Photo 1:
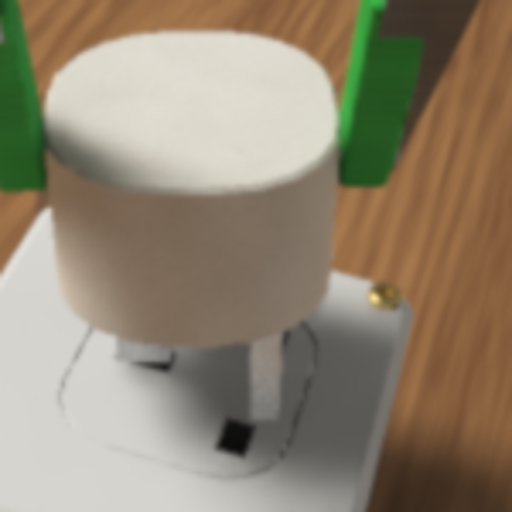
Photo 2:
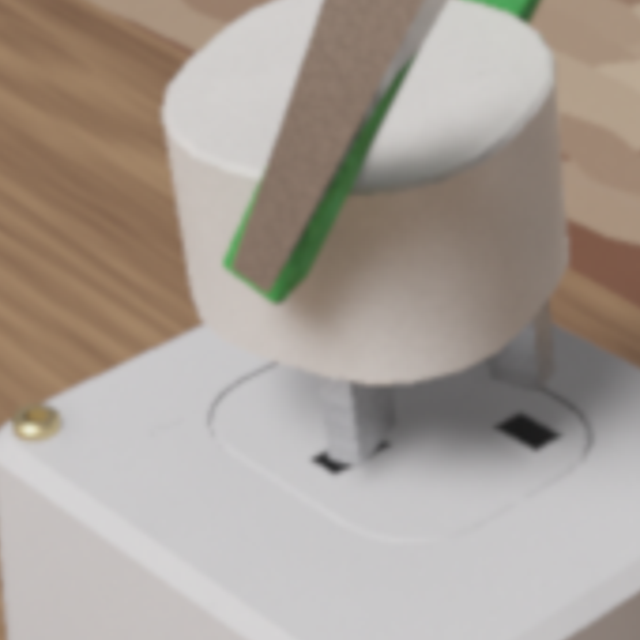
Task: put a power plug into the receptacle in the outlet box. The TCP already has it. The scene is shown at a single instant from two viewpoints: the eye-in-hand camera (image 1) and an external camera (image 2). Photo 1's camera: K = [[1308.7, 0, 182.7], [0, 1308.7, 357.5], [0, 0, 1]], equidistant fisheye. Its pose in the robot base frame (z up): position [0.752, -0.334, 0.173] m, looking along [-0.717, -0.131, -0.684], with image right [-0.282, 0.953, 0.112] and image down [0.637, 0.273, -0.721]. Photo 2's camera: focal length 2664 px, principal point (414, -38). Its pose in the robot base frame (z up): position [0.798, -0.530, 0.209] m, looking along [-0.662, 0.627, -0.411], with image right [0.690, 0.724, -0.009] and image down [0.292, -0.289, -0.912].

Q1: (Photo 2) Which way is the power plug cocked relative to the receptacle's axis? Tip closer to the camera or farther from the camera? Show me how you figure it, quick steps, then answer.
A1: Tip at (397, 403)
30 mm back along its center line: (371, 184)
If it were straight, that would be at (393, 168)
The difference has a component of 13.7 px closer to the camera
At about 4.51 px/mm, that's 13.7 / 4.51 = 3.0 mm
Its upper end leans asin(3.0 / 30) = 6° that way, so its tip points farther from the camera
Answer: Farther

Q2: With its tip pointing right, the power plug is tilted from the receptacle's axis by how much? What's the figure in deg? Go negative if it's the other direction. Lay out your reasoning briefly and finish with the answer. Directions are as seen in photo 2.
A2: Tip at (397, 403)
30 mm back along its center line: (371, 184)
If it were straight, that would be at (393, 168)
The difference has a component of 22.9 px left
At about 9.32 px/mm, that's 22.9 / 9.32 = 2.5 mm
Its upper end leans asin(2.5 / 30) = 5° that way, so its tip points right
Answer: 5

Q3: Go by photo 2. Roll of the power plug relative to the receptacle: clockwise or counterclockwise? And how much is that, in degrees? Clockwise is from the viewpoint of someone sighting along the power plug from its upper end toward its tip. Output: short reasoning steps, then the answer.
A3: Across its tip, its midline runs from (290, 371) to (508, 436)
Matched to the receptacle, that would run from (313, 352) to (486, 457)
So it's rolled about 17° counterclockwise
Answer: Counterclockwise, 17°

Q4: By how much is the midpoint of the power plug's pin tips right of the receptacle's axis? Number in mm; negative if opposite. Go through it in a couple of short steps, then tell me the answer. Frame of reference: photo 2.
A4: Tip at (397, 403), receptacle at (399, 425)
Gap along the axis ≈ 2.9 mm
Pushed straight in, it lands at (397, 425)
Its miss has a component of 1.9 px left
Scale that way ≈ 8.86 px/mm
Offset = 1.9 / 8.86 = 0.2 mm
Answer: -0.2

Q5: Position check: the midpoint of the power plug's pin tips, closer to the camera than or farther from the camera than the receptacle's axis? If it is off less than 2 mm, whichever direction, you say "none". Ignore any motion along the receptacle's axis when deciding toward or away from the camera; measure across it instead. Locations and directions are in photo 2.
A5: none

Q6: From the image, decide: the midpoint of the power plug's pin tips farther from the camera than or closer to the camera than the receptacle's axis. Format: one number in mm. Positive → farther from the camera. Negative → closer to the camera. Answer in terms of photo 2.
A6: 0.1
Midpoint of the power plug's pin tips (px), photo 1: (195, 354)
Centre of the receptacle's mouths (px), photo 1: (193, 369)
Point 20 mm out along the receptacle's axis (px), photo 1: (210, 266)
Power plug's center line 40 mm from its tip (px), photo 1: (191, 123)
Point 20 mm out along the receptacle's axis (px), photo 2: (397, 272)
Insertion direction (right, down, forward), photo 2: [0.01, 0.91, 0.41]
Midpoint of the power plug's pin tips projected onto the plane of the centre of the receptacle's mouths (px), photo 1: (193, 368)

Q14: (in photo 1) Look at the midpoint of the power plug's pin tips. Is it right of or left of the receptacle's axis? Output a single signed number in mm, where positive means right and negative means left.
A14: -0.1
